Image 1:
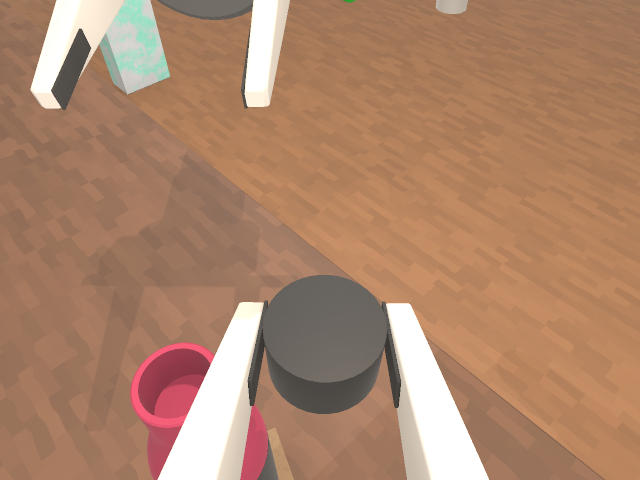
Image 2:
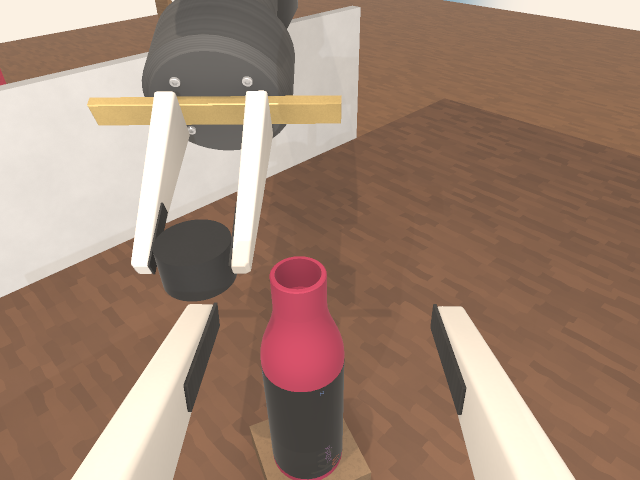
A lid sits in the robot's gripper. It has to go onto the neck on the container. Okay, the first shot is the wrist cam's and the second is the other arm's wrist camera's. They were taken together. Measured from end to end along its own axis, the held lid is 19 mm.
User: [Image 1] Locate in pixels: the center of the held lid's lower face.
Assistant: [323, 359]
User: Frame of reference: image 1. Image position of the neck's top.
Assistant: [176, 381]
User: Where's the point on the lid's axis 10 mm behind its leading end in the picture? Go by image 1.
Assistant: [324, 341]
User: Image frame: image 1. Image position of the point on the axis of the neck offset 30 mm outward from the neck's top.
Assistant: [145, 324]
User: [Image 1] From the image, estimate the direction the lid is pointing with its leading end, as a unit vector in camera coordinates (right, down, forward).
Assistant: [-0.01, 0.67, 0.74]
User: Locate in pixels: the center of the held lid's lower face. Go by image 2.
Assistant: [200, 276]
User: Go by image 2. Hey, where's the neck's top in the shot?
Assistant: [298, 273]
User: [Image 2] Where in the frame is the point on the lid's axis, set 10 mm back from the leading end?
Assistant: [196, 258]
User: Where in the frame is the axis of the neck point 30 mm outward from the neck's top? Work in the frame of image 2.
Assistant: [294, 216]
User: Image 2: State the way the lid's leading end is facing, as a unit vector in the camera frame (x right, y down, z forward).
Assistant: [0.03, 0.80, 0.60]
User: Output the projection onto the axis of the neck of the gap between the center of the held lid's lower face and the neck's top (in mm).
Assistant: 3
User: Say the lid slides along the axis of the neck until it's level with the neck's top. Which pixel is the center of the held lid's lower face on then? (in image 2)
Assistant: [201, 282]
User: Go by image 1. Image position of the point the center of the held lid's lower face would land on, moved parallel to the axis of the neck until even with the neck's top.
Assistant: [323, 365]
